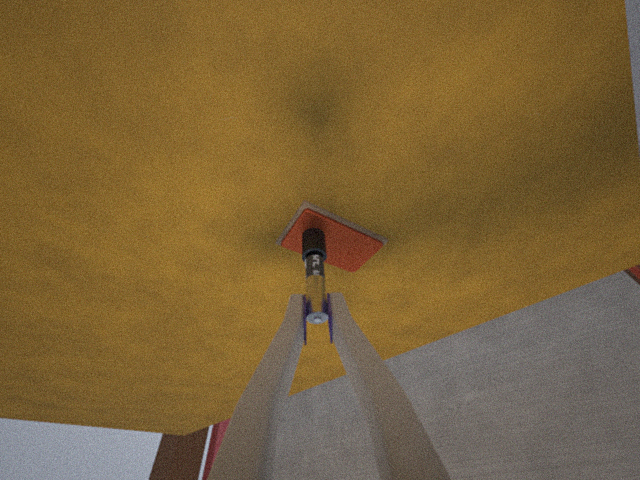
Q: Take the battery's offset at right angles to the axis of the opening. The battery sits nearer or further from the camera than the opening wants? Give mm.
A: Nearer, 18.9 mm.
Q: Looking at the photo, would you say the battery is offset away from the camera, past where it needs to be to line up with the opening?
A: No
